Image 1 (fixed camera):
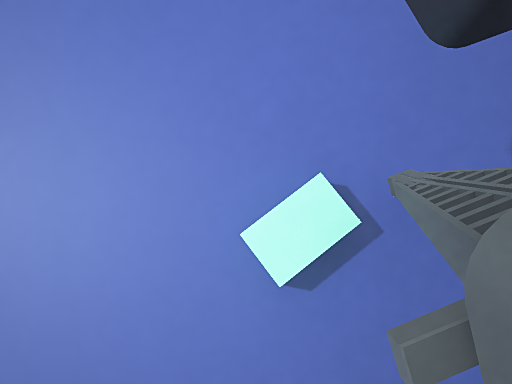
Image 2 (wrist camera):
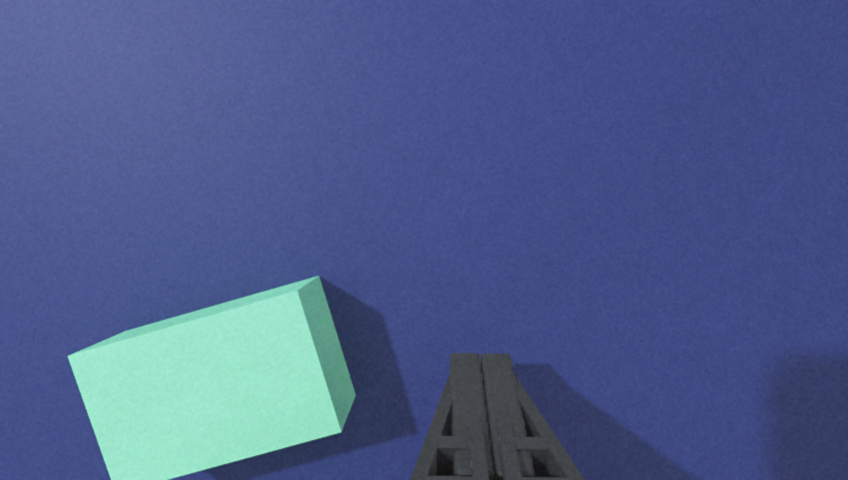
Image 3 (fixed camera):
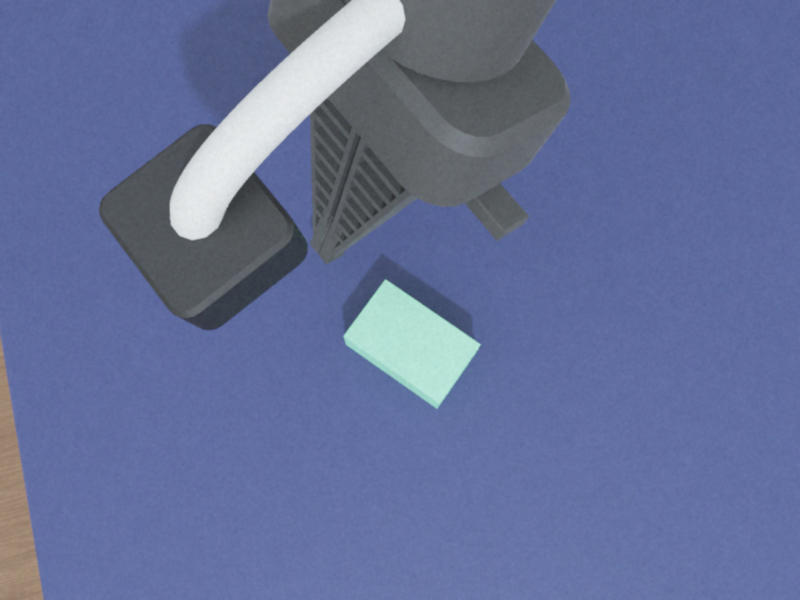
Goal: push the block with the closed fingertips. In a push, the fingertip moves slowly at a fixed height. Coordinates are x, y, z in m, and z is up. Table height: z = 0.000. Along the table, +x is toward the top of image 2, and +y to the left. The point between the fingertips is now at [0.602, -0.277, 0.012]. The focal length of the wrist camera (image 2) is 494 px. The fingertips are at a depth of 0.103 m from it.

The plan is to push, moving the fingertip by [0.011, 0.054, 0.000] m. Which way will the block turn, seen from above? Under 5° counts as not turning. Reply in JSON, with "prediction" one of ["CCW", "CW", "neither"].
{"prediction": "CCW"}
